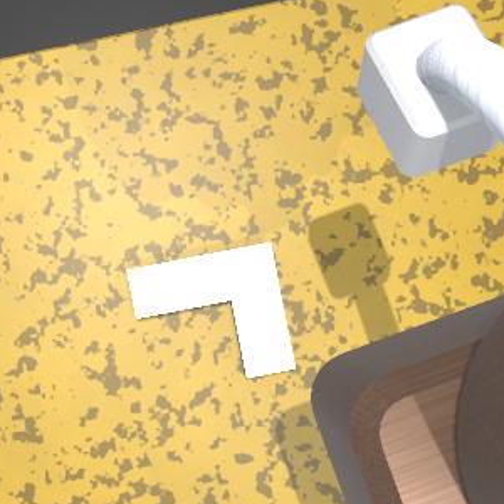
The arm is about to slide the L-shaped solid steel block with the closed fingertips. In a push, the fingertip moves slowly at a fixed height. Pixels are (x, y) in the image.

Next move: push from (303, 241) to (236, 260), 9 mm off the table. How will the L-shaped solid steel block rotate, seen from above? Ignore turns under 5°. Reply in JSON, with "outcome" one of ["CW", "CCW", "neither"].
{"outcome": "CCW"}
